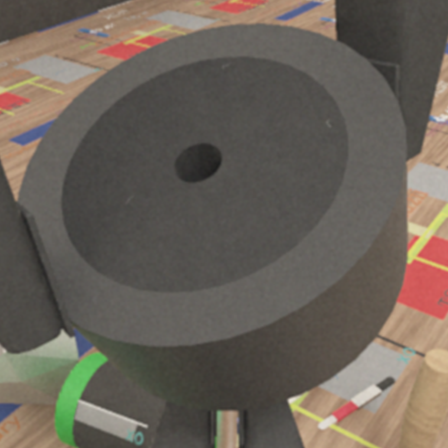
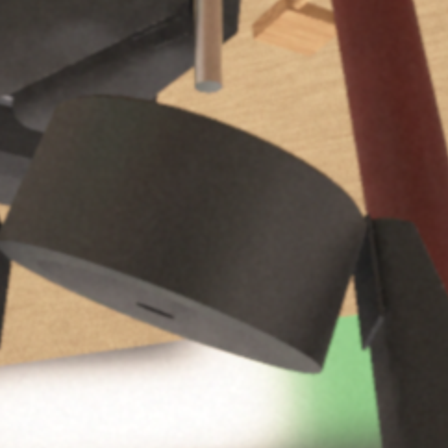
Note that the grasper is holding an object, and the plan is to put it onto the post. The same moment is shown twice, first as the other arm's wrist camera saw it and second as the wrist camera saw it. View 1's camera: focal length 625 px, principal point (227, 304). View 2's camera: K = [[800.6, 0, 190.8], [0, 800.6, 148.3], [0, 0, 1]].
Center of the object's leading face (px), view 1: (239, 257)
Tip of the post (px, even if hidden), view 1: (228, 305)
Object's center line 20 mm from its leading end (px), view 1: (200, 169)
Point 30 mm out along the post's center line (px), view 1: (230, 148)
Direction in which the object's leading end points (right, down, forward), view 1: [0.25, 0.47, 0.85]
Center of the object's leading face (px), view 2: (207, 174)
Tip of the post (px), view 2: (208, 87)
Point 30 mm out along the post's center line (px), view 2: (209, 286)
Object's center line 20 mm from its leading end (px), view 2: (158, 302)
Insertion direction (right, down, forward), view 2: [0.00, -0.94, 0.35]
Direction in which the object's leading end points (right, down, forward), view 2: [0.35, -0.89, 0.30]
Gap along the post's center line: 12.9 mm
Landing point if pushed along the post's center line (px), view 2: (207, 94)
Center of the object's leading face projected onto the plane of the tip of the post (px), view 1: (237, 315)
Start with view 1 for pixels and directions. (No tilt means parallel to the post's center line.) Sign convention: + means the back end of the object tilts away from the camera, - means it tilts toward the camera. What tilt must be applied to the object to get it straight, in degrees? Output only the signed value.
+14.5
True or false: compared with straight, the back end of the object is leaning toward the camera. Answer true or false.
true
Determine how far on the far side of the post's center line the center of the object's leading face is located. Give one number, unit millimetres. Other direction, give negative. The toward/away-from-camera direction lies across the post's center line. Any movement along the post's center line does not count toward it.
-2.2
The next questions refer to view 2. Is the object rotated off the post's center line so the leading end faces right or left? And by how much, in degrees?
Right, 20.5°
